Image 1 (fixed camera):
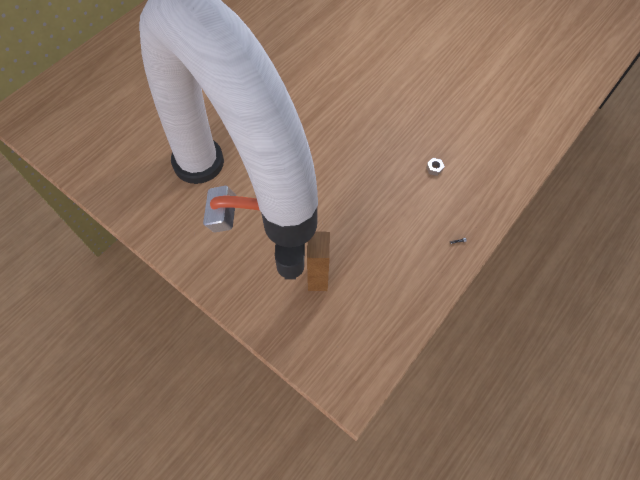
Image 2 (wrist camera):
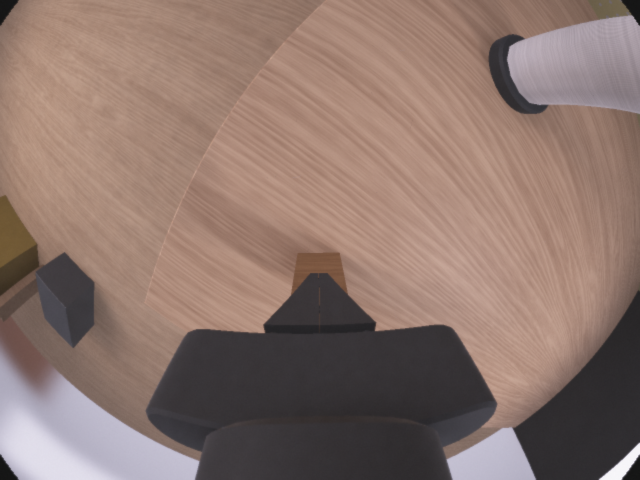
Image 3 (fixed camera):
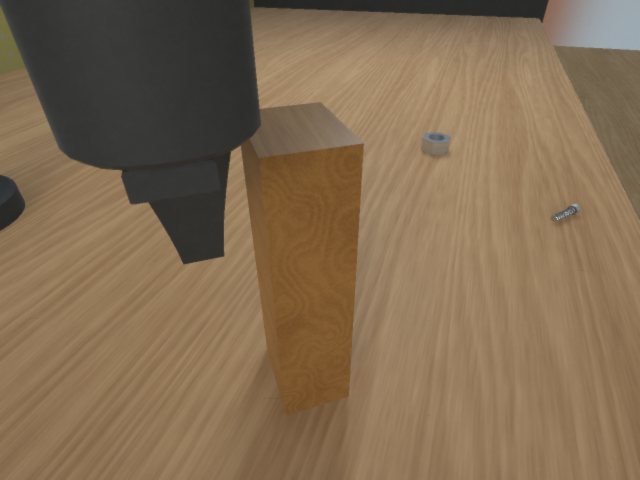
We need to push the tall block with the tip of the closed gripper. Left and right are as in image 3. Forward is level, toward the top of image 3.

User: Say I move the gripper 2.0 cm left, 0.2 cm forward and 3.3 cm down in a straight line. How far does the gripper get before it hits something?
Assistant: All the way
